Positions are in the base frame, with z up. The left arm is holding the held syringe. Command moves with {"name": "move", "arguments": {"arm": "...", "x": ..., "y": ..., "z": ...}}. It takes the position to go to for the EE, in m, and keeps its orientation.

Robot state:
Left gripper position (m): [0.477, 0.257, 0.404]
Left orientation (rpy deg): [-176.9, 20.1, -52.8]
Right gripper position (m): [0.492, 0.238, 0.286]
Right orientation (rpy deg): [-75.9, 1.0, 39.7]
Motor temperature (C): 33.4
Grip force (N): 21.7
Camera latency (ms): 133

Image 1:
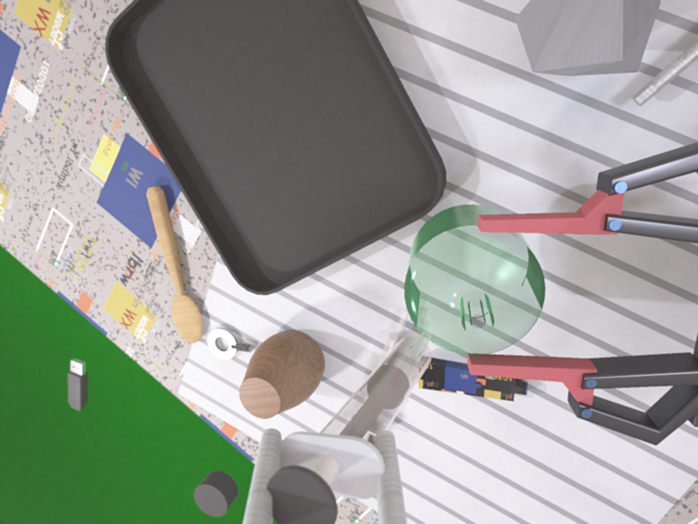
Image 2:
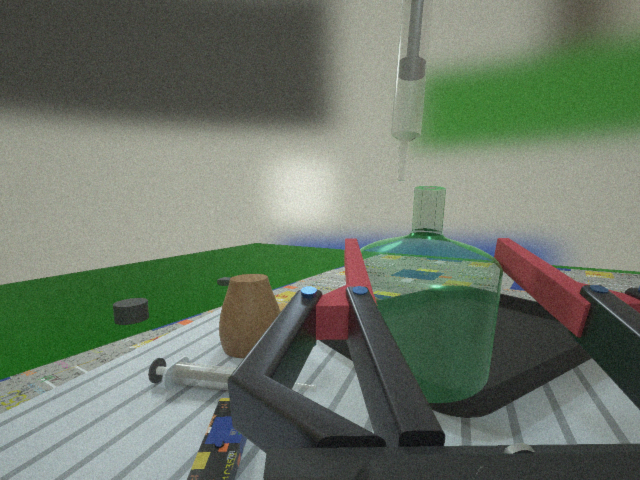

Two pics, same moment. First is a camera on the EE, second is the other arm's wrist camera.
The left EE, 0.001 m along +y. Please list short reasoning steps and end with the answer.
Now at [0.477, 0.257, 0.404]
Move by [0.000, 0.001, 0.000]
x: 0.477 + 0.000 = 0.477
y: 0.257 + 0.001 = 0.258
z: 0.404 + 0.000 = 0.404
Answer: {"name": "move", "arguments": {"arm": "left", "x": 0.477, "y": 0.258, "z": 0.404}}
